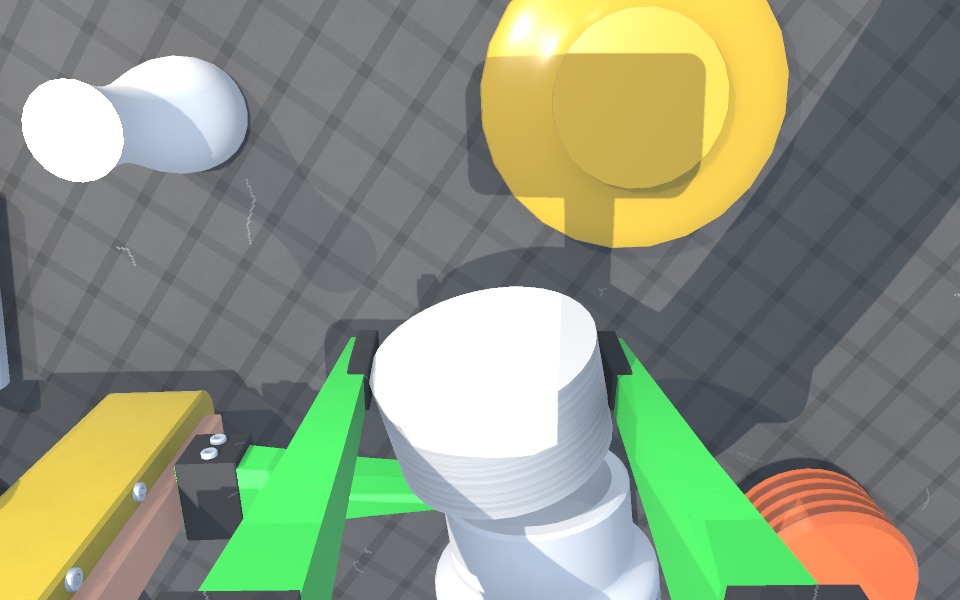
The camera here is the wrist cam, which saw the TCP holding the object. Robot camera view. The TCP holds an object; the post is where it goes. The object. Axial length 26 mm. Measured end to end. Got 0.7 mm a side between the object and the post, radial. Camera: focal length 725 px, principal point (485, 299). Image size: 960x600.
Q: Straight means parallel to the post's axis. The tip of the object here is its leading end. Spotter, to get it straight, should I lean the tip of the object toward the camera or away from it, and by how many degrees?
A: Toward the camera, 11°
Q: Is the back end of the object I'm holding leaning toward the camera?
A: Yes.
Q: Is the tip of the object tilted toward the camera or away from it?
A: away
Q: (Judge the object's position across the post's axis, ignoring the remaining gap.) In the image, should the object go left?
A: No
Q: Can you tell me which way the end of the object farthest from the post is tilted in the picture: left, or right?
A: Left
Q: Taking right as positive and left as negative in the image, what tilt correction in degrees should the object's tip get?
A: -6°
